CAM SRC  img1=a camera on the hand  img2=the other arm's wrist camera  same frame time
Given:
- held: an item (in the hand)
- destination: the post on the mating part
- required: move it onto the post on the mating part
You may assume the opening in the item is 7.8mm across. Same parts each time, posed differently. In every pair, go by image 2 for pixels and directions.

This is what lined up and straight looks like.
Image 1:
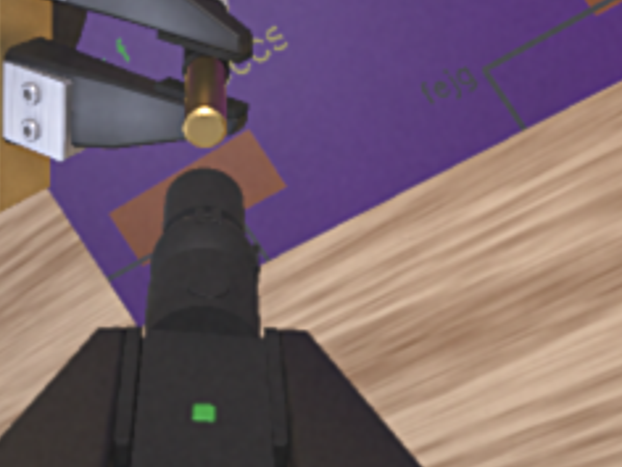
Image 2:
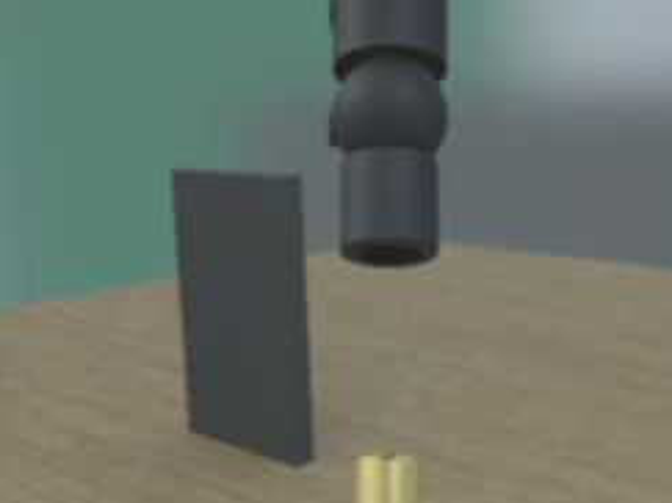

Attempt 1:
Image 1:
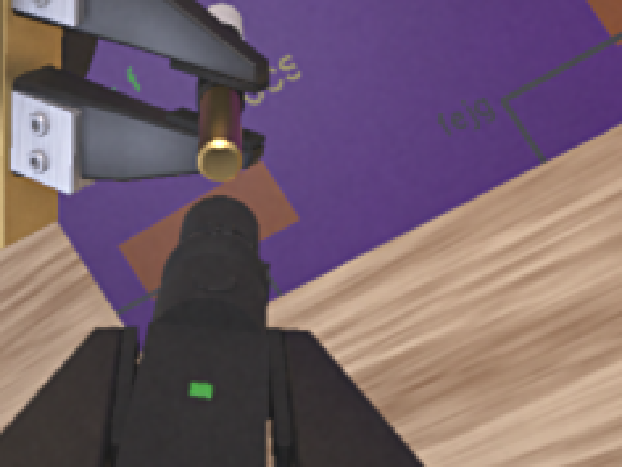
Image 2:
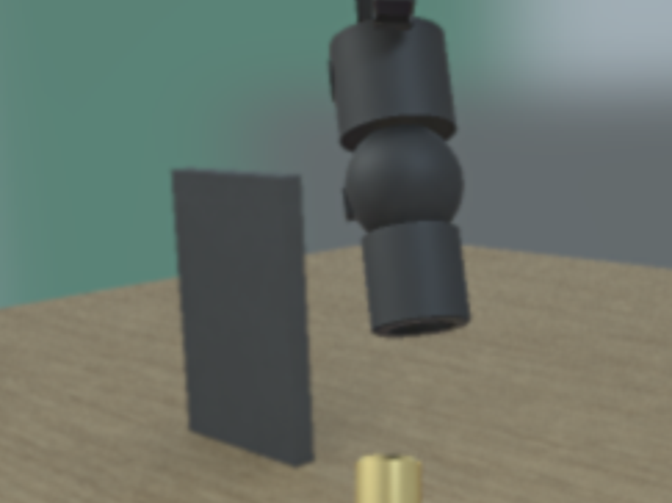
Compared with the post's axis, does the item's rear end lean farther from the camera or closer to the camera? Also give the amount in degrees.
Closer, 3 degrees
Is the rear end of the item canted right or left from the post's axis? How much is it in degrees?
Left, 7 degrees
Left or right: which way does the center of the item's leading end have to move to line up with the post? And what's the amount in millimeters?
Left, 4 mm
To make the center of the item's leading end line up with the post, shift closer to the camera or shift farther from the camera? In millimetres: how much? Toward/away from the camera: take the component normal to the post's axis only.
0 mm
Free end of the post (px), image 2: (388, 458)
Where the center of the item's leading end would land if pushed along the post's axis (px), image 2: (421, 458)
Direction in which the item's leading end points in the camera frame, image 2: [0.11, 0.97, -0.19]

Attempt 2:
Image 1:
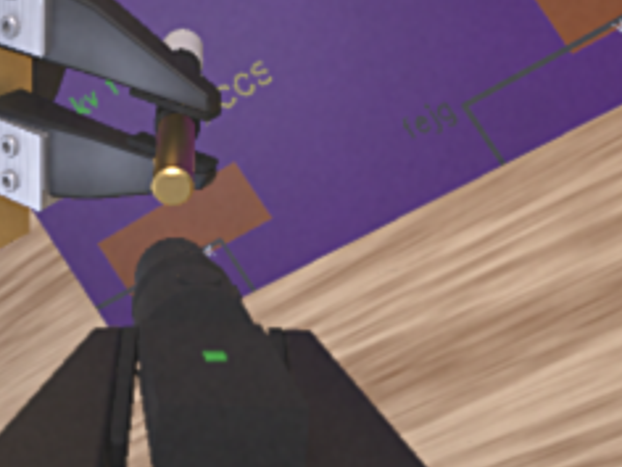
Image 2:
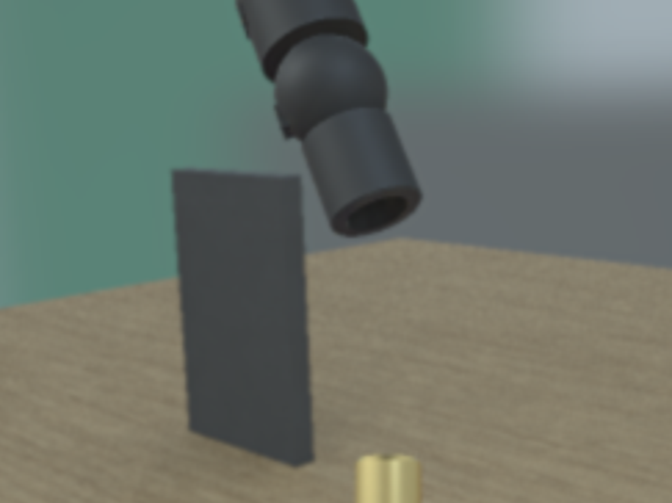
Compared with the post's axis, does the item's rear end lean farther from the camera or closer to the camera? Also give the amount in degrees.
Farther, 6 degrees
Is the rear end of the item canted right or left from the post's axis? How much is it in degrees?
Left, 20 degrees
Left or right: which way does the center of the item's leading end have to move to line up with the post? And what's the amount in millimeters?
Right, 1 mm
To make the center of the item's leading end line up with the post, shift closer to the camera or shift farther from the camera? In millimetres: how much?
Closer, 1 mm
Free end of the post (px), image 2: (388, 458)
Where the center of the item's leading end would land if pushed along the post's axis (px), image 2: (375, 459)
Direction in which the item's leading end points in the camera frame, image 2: [0.34, 0.88, -0.33]

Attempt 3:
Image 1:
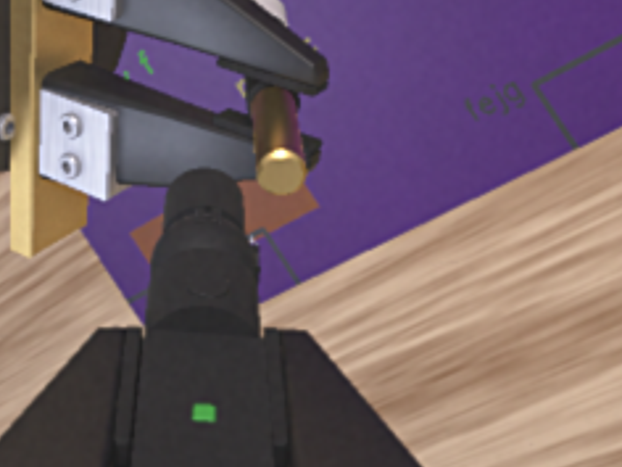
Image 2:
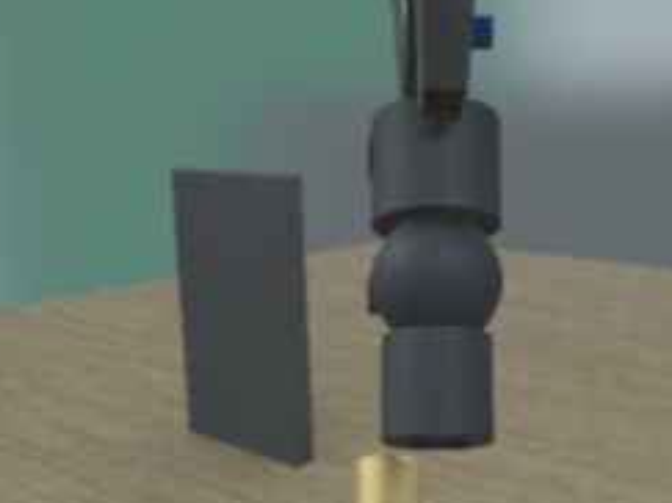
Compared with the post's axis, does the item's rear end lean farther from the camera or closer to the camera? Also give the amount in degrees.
0 degrees
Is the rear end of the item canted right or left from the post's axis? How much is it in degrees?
0 degrees
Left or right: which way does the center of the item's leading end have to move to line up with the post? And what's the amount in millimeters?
Left, 5 mm
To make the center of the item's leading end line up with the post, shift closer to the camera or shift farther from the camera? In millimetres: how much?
Farther, 11 mm
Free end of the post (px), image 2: (388, 458)
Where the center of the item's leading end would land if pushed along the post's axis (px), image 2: (437, 445)
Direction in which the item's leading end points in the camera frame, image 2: [0.00, 0.97, -0.25]

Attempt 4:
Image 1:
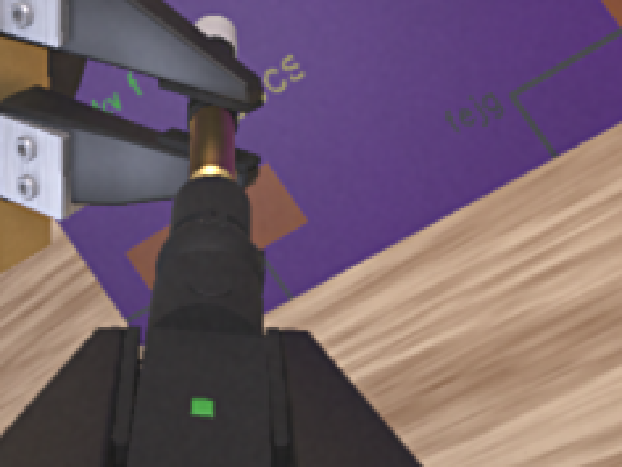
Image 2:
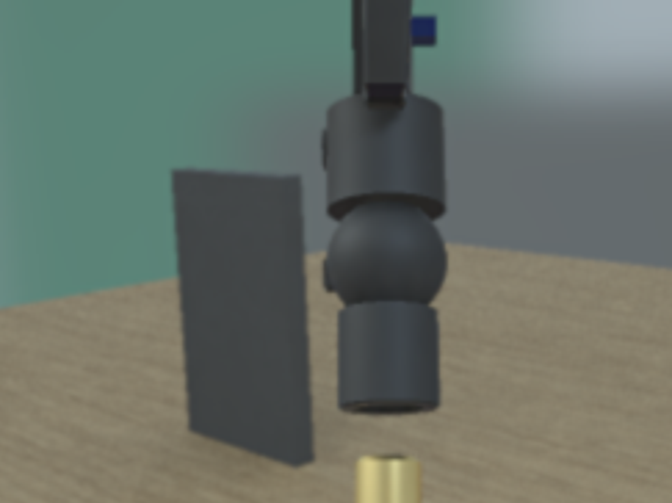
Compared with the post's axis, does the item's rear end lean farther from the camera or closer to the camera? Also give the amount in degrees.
Closer, 1 degree
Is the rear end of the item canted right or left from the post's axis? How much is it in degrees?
Left, 1 degree
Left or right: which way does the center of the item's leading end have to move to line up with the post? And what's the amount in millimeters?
0 mm
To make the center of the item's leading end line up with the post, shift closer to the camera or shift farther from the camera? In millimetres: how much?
0 mm
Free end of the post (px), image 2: (388, 458)
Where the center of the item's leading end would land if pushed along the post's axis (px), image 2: (388, 458)
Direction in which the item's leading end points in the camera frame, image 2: [0.02, 0.97, -0.23]
